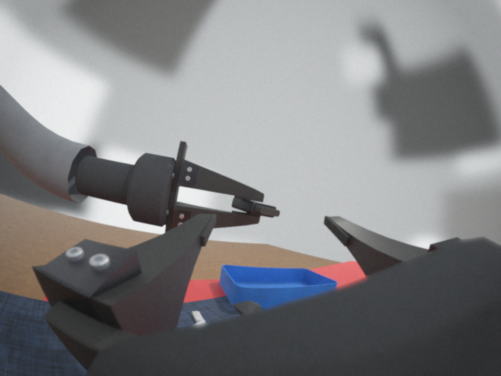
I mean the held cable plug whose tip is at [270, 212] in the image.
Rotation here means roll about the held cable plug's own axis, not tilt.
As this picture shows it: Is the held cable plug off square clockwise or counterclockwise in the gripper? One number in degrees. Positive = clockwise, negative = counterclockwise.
+4
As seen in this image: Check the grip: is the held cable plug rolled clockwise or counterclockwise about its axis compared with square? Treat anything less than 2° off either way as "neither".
Clockwise
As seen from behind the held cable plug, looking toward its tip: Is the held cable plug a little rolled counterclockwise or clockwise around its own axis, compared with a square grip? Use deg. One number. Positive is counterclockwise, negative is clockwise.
+4
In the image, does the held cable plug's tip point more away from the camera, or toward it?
Toward
